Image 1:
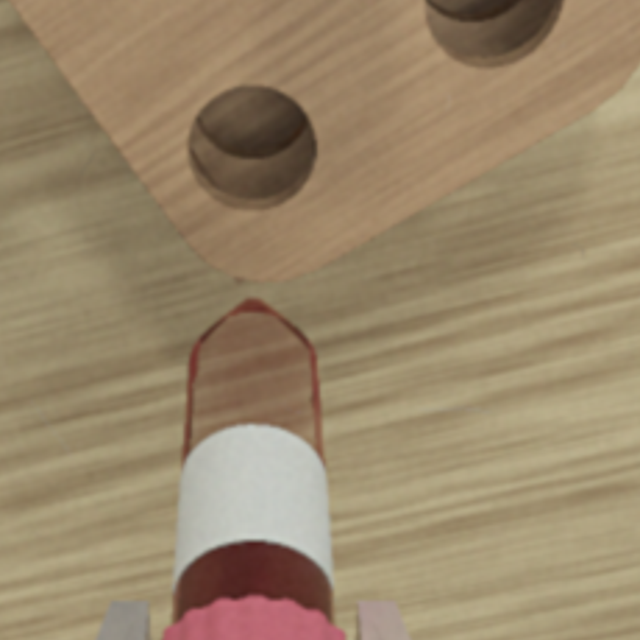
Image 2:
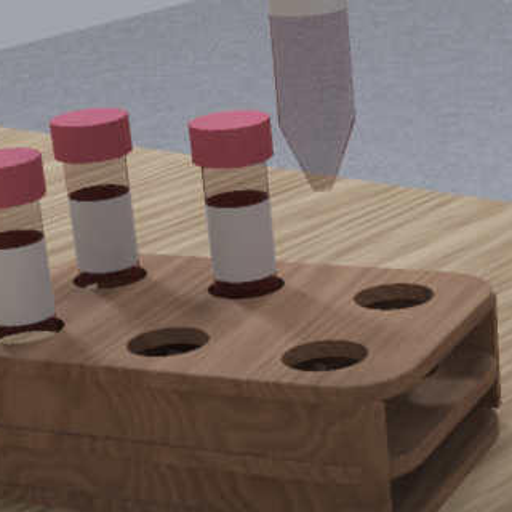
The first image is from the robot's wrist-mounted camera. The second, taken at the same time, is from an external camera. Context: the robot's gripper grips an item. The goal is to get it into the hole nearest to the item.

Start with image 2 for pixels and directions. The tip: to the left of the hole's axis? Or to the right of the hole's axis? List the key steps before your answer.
Tip at (322, 189), hole at (324, 355)
Gap along the axis ≈ 43.7 mm
Pushed straight in, it lands at (337, 360)
Its miss has a component of 11.8 px to the right
Scale that way ≈ 4.03 px/mm
Offset = 11.8 / 4.03 = 2.9 mm
=> Right

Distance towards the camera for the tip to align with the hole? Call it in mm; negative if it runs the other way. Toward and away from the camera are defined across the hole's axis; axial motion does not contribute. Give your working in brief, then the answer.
Image 2: tip at (322, 189), hole at (324, 355)
Image 1: tip at (253, 310), hole at (252, 150)
Let g be the gap along the axis, d the offset away from image 2's camera, and s the offset to the right in image 2
s ≈ 2.9 mm
In image 2 it looks 39.3 mm out along the axis: 0.94 g + 0.35 d = 39.3
In image 1 it looks 22.3 mm out along the axis: 0.4 g - 0.79 d + 0.47 s = 22.3
Solving: g = 43.5 mm, d = -4.5 mm
=> -4.5

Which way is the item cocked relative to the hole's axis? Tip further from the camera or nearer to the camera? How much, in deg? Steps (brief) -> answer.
Tip at (322, 189)
30 mm back along its center line: (312, 64)
If it were straight, that would be at (312, 64)
The difference has a component of 0.0 px further from the camera
At about 0.85 px/mm, that's 0.0 / 0.85 = 0.0 mm
Its tail end leans asin(0.0 / 30) = 0° that way
=> 0°

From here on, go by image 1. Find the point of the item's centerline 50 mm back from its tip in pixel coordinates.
(253, 524)

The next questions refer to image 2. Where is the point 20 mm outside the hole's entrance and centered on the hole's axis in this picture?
(318, 279)

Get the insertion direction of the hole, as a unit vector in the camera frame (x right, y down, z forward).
[0.09, 0.93, 0.37]

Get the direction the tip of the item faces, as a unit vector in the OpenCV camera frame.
[0.09, 0.93, 0.37]

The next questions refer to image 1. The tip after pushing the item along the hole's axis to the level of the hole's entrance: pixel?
(253, 180)
